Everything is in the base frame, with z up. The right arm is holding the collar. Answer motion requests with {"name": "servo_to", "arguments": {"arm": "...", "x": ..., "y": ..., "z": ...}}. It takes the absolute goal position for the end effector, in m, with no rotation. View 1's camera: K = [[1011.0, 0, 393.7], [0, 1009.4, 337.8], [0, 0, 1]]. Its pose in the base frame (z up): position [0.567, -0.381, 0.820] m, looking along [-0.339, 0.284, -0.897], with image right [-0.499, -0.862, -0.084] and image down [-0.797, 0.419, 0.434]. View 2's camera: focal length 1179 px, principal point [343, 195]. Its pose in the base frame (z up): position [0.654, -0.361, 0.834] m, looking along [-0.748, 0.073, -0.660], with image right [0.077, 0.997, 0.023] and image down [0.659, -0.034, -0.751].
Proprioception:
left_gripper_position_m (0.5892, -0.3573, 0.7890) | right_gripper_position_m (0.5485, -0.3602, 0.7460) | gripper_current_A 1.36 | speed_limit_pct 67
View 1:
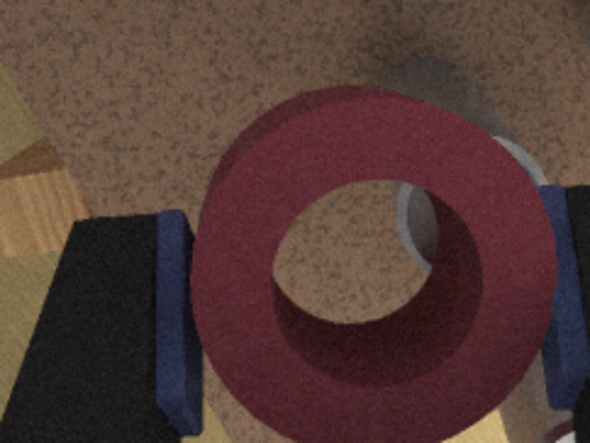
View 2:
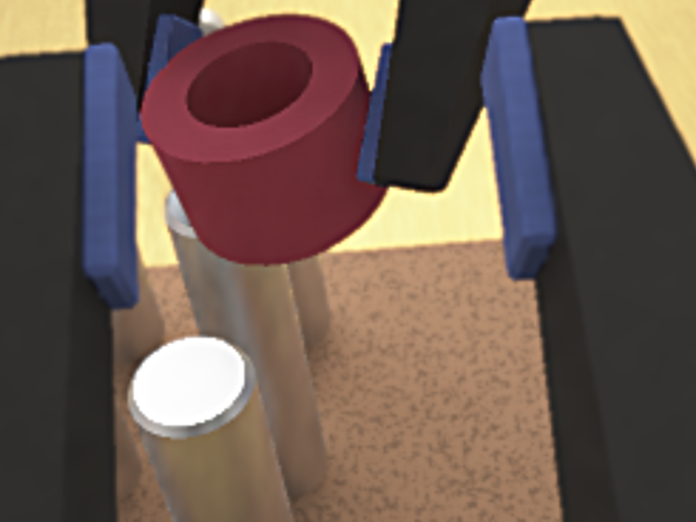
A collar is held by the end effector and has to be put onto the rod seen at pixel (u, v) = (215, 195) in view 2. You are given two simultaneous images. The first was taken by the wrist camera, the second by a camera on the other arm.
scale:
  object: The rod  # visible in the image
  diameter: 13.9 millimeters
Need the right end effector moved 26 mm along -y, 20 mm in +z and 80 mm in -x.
{"name": "servo_to", "arguments": {"arm": "right", "x": 0.4685, "y": -0.3862, "z": 0.7660}}

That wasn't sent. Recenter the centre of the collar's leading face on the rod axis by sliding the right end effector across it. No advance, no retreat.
{"name": "servo_to", "arguments": {"arm": "right", "x": 0.5441, "y": -0.3700, "z": 0.7445}}
